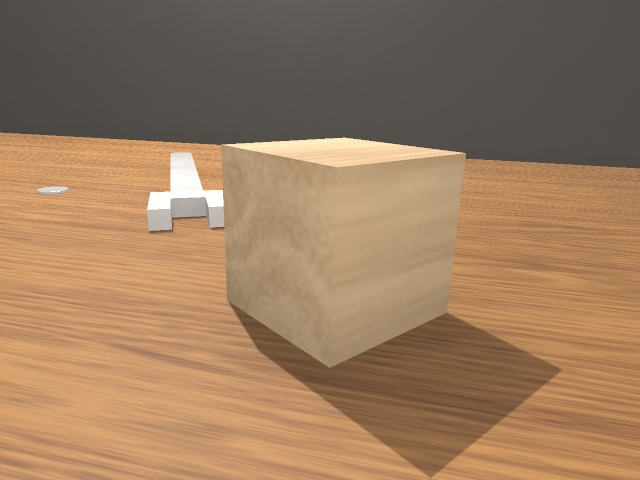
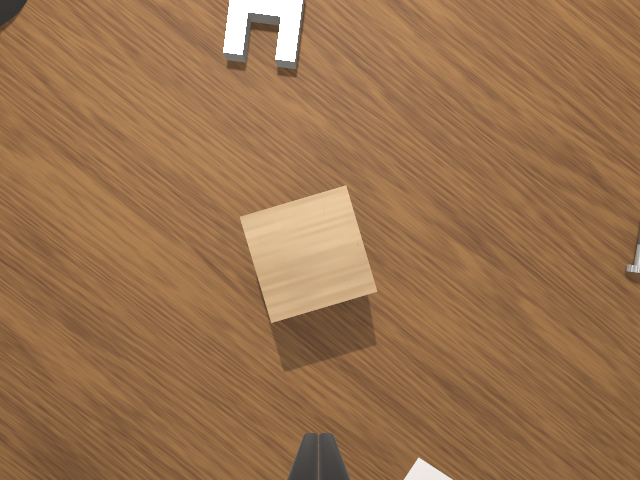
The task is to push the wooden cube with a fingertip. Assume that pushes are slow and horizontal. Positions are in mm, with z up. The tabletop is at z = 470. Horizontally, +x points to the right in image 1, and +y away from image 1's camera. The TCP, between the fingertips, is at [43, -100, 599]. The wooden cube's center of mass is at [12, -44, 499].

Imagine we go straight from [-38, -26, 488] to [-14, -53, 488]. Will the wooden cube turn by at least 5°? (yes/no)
yes
